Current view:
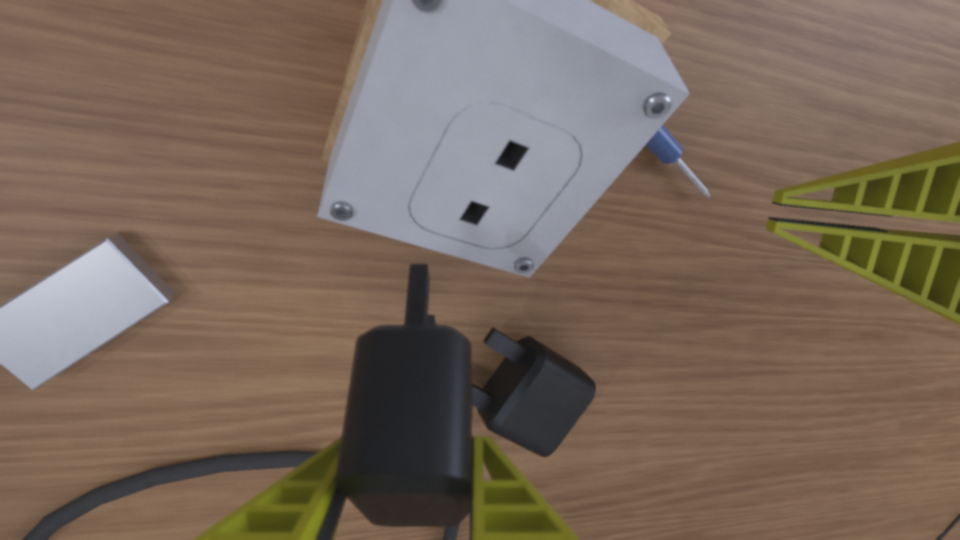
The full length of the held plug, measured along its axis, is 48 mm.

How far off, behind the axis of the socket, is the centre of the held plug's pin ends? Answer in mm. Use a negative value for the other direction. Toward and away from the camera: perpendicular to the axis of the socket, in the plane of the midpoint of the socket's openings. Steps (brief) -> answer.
Leading end at (424,296), socket at (492,186)
Gap along the axis ≈ 31.2 mm
Pushed straight in, it lands at (426,208)
Its miss has a component of 20.1 px away from the viewer
Scale that way ≈ 2.73 px/mm
Offset = 20.1 / 2.73 = 7.4 mm
=> 7.4

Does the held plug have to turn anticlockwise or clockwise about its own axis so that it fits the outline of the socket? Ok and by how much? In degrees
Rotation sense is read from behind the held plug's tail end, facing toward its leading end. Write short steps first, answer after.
Across its leading end, its midline runs from (416,296) to (432,296)
Matched to the socket, that would run from (416,294) to (432,298)
So it's rolled about 26° anticlockwise
=> 26 degrees clockwise

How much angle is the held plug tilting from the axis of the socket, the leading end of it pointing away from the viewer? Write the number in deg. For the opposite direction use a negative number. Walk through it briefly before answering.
If it were straight, the held plug would be seen about 53° from end-on
It's seen about 58° from end-on
Its tail end leans 58 - 53 = 5° away from the viewer, so its leading end points toward the viewer
=> -5

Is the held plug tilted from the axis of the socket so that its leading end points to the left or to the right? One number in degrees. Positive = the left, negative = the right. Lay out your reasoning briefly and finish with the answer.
Leading end at (424,296)
30 mm back along its center line: (415,418)
If it were straight, that would be at (421,413)
The difference has a component of 7.2 px to the left
At about 4.85 px/mm, that's 7.2 / 4.85 = 1.5 mm
Its tail end leans asin(1.5 / 30) = 3° that way, so its leading end points to the right
=> -3
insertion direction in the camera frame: [-0.05, -0.77, 0.64]
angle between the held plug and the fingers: 40 degrees
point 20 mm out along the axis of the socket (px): (497,239)
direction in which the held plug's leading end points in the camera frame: [0.00, -0.82, 0.57]
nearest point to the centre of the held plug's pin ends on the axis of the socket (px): (500,274)
